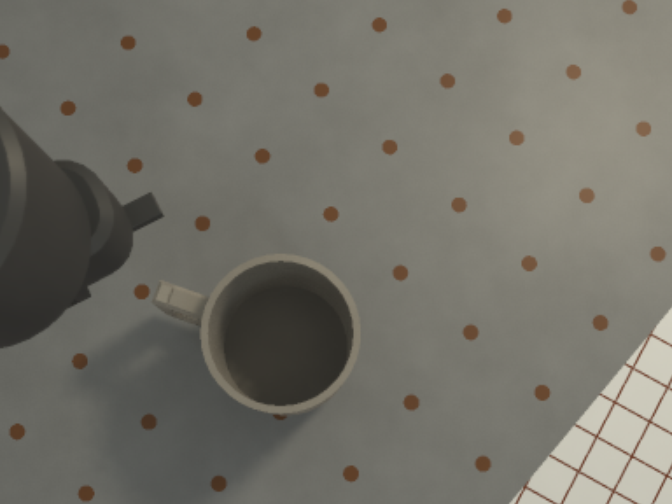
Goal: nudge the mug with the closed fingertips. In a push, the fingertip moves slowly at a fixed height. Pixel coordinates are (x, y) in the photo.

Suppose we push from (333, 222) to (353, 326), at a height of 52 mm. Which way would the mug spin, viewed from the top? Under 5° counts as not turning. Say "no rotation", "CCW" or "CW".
CW
